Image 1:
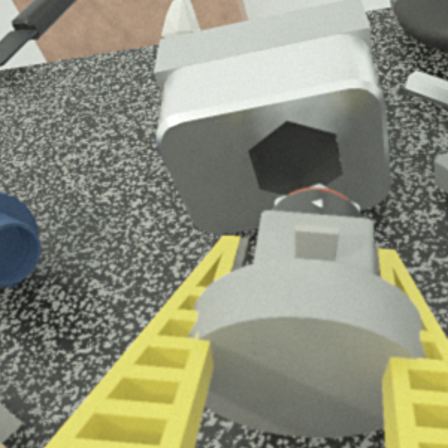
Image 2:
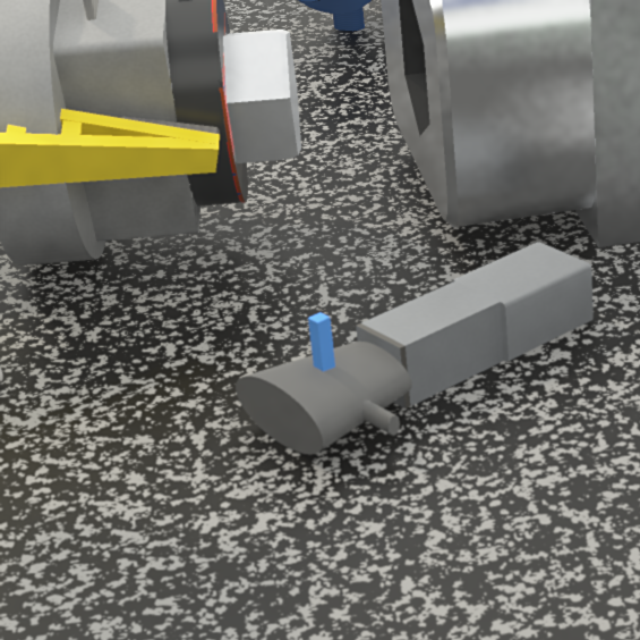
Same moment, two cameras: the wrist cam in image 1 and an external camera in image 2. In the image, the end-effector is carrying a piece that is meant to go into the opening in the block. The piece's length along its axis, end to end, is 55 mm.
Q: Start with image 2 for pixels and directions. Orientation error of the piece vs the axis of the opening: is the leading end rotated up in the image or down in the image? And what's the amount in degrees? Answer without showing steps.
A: down, 2°

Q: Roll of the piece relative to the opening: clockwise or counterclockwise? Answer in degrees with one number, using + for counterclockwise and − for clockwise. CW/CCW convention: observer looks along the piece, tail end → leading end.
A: -13

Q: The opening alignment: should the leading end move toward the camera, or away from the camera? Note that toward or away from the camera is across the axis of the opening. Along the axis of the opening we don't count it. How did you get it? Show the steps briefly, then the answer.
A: Image 2: leading end at (293, 92), opening at (413, 60)
Image 1: leading end at (316, 217), opening at (296, 162)
Let g be the gap along the axis, d the offset away from image 2's camera, and s the offset downward in image 2
s ≈ 3.3 mm
In image 2 it looks 23.9 mm out along the axis: 0.99 g + 0.14 d = 23.9
In image 1 it looks 4.2 mm across the axis (right is positive): -0.9 d + 0.44 s = 4.2
Solving: g = 24.6 mm, d = -3.1 mm
So: away

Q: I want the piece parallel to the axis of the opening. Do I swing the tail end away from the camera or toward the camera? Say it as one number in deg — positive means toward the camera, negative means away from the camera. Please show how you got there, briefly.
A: If it were straight, the piece would be seen about 85° from end-on
It's seen about 93° from end-on
Its tail end leans 93 - 85 = 8° away from the camera, so its leading end points toward the camera
So: +8
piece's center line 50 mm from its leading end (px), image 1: (304, 366)
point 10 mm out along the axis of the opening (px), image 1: (298, 183)
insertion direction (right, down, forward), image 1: [-0.06, -0.76, 0.64]
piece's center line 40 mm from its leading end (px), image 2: (85, 109)
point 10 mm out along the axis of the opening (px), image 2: (363, 66)
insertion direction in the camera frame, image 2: [0.97, -0.15, 0.19]
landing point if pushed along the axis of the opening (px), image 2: (418, 77)
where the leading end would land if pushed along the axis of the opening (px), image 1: (309, 165)
